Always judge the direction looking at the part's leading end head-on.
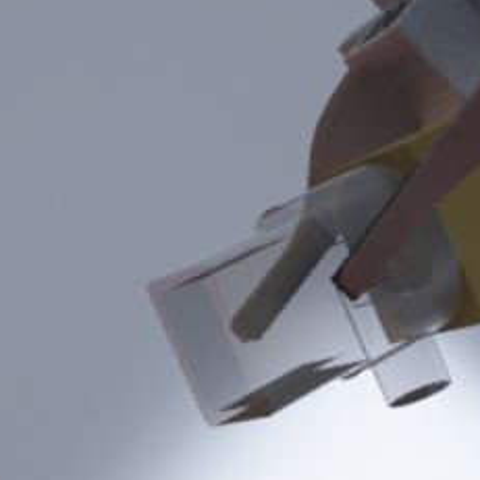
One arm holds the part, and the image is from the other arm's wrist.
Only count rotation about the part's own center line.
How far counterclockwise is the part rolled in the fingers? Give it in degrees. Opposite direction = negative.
-5
